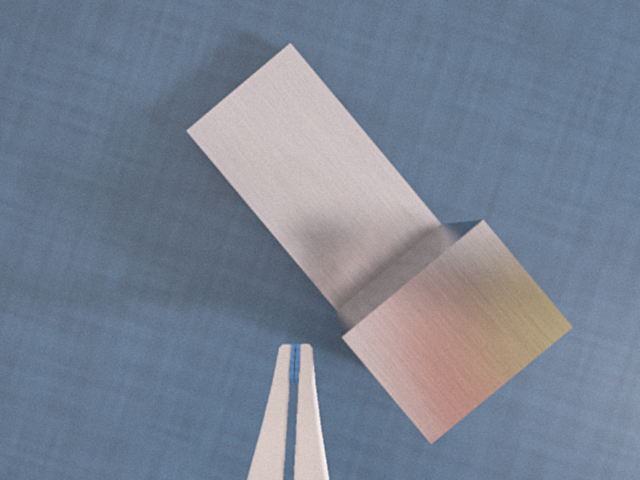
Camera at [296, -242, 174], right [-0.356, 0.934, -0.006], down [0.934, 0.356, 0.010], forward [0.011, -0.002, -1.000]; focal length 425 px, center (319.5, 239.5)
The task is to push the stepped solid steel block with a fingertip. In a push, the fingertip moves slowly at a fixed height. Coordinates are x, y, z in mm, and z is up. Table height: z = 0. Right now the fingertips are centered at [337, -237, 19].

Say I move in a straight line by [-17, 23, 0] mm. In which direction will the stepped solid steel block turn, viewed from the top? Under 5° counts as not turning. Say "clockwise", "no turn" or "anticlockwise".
anticlockwise

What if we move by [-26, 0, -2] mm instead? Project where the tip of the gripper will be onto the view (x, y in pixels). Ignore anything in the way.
[321, 280]

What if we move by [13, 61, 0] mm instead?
[439, 441]

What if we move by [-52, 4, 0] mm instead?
[356, 216]

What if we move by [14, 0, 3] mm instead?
[281, 387]
